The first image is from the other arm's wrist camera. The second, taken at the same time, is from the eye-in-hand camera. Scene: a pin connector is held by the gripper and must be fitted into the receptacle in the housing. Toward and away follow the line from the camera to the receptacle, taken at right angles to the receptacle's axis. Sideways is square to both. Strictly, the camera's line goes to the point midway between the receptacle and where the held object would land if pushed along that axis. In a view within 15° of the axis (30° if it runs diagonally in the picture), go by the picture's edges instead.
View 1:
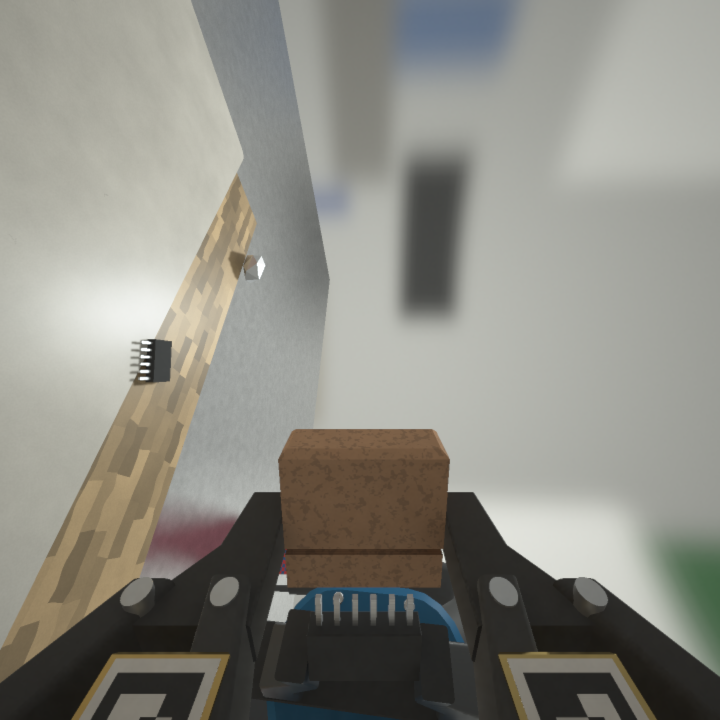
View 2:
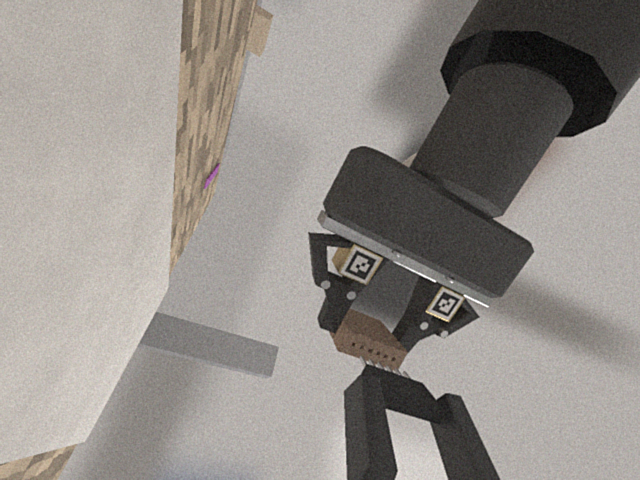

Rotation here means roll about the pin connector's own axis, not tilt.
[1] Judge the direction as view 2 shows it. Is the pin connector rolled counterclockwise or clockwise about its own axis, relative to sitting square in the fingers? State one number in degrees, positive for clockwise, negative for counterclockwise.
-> 5.5

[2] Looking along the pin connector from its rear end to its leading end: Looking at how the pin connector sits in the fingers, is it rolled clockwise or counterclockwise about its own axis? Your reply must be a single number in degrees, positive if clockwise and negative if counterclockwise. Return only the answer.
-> 5.5

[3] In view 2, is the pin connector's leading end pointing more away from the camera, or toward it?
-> away
